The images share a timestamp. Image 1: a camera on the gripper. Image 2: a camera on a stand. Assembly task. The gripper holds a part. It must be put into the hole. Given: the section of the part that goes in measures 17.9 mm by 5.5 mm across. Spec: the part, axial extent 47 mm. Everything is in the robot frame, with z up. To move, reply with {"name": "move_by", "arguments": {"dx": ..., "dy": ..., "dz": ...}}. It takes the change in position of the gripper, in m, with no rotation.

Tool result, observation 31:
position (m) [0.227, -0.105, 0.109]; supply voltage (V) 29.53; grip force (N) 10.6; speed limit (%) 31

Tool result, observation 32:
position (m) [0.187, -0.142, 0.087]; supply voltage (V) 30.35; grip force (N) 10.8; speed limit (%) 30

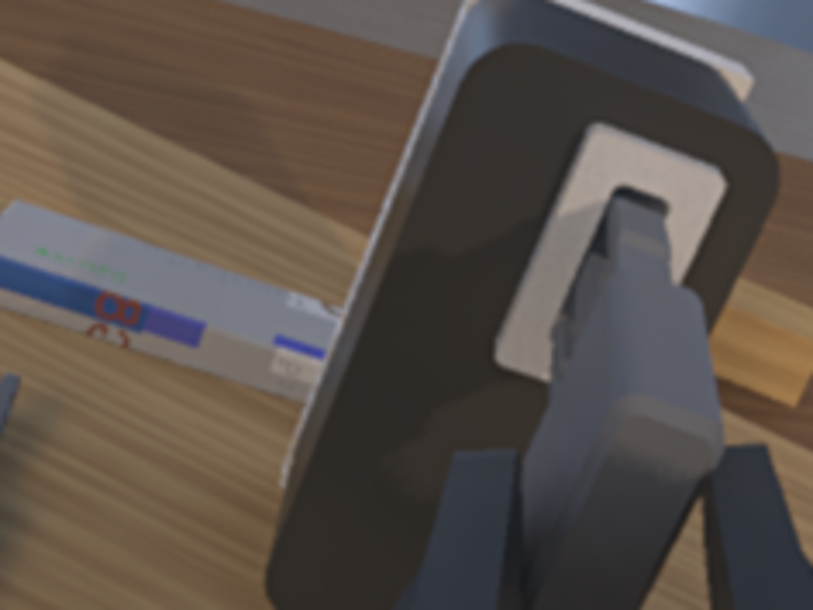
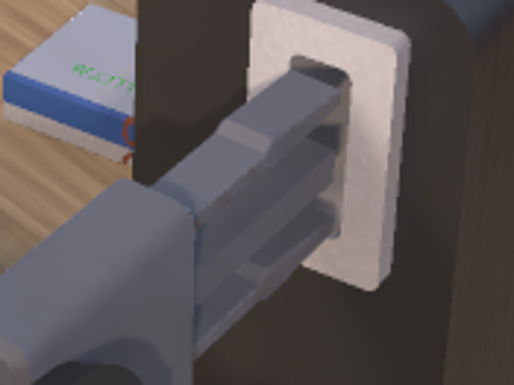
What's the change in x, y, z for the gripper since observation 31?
[-0.040, -0.037, -0.022]
